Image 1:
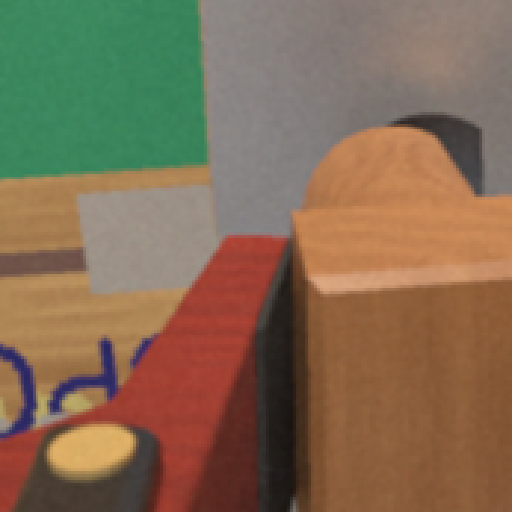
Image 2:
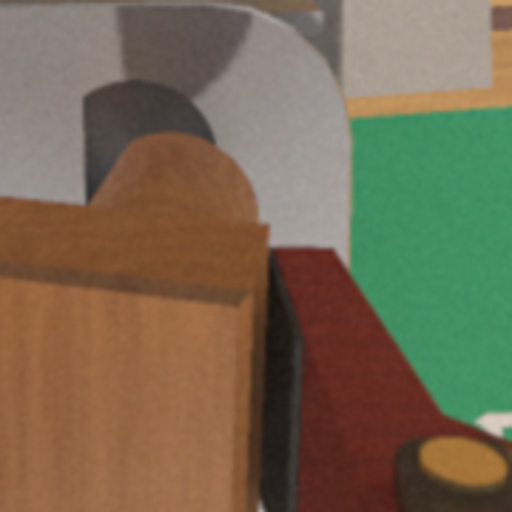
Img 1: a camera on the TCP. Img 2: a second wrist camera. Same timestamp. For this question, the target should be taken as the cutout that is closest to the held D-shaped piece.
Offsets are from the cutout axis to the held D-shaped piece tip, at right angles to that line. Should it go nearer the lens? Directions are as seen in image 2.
Yes
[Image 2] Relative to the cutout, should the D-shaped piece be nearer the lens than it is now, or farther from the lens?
Nearer
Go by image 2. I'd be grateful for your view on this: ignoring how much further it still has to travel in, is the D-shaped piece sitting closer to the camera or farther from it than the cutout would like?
farther
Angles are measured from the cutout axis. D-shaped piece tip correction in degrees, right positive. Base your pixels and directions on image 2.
-13
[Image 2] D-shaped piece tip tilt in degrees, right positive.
13
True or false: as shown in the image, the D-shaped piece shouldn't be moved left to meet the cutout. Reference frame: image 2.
False
